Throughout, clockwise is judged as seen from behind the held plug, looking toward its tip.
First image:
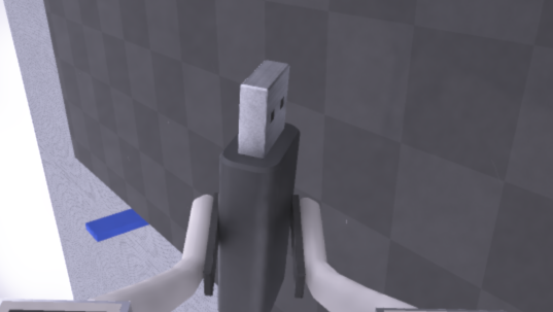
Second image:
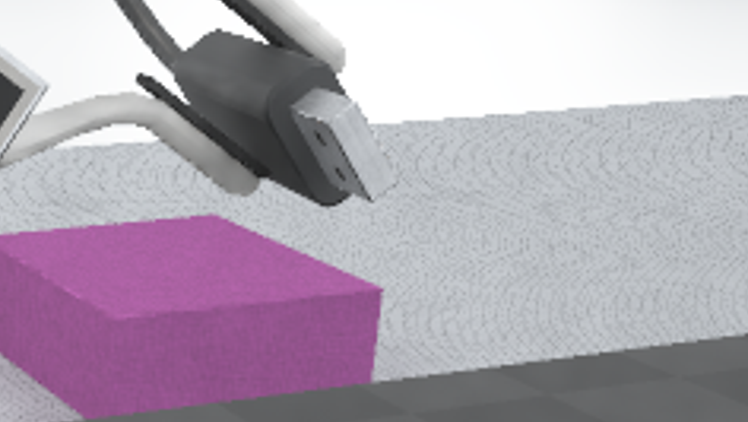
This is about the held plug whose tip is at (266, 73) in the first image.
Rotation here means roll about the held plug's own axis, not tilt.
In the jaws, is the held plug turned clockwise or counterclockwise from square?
counterclockwise
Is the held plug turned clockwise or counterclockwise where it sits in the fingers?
counterclockwise
